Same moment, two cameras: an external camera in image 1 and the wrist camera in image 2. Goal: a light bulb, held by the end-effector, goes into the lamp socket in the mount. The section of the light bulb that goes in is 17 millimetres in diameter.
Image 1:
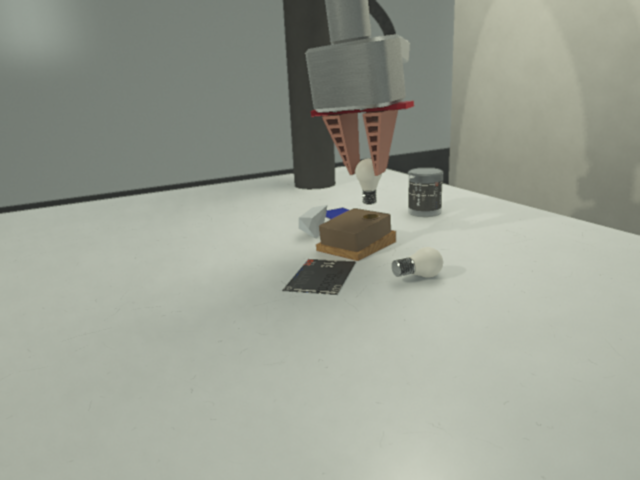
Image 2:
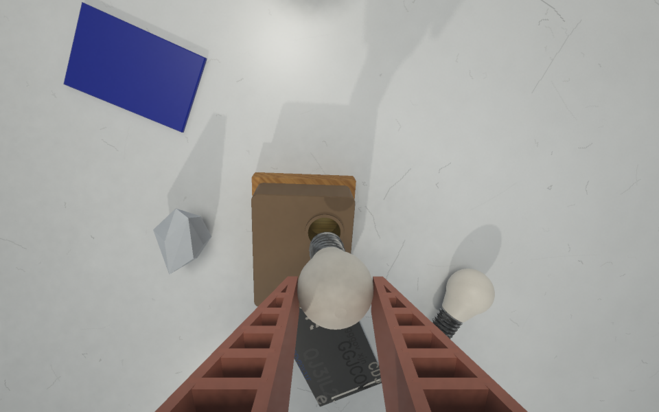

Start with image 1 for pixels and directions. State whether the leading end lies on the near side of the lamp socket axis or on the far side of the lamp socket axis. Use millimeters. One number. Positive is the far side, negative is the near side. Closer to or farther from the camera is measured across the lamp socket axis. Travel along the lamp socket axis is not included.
0
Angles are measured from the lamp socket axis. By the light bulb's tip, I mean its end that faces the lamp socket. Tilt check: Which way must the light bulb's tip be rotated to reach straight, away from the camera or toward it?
The tip must be rotated 2° toward the camera.
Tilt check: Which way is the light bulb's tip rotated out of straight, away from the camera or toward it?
The tip is rotated 2° away from the camera.
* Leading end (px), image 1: (369,202)
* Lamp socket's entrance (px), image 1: (370,216)
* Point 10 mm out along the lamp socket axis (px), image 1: (370,208)
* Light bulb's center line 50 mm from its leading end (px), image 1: (368,159)
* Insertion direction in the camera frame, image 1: [0.10, 0.92, 0.37]
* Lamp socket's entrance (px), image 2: (324,232)
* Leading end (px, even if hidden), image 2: (326,246)
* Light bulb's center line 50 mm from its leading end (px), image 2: (340,312)
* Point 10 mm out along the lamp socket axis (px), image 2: (325,240)
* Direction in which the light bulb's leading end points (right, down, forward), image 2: [-0.11, -0.34, 0.93]
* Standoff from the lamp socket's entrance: 16 mm
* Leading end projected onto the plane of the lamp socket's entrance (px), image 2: (324,232)
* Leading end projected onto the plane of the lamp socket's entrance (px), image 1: (370,216)
